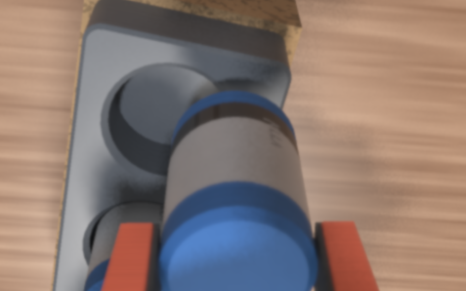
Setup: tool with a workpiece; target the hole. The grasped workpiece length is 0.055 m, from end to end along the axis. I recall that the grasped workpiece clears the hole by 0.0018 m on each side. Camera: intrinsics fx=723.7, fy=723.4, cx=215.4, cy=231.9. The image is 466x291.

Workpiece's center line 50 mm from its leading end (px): (237, 263)
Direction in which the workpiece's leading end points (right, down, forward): [0.00, -0.60, 0.80]
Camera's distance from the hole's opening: 21.4 cm
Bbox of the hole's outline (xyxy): [107, 69, 231, 179]
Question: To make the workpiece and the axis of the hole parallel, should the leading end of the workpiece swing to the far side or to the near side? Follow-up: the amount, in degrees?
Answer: Near side, 0.2°
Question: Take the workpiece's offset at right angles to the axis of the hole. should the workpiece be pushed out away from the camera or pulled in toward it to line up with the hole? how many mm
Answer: pushed out away from the camera, 7 mm
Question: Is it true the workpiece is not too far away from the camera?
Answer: Yes
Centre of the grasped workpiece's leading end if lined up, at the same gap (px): (165, 164)
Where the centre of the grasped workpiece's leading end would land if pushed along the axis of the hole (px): (232, 108)
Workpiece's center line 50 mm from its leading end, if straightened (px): (238, 264)
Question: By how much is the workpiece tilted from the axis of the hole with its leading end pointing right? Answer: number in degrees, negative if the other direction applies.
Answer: 0.1
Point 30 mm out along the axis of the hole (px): (163, 183)
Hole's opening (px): (169, 127)
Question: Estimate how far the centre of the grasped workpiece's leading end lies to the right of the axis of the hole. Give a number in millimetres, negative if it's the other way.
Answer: 18
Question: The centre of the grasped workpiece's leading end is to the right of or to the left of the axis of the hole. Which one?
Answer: Right
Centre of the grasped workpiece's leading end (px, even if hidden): (233, 144)
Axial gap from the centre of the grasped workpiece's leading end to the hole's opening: 21 mm
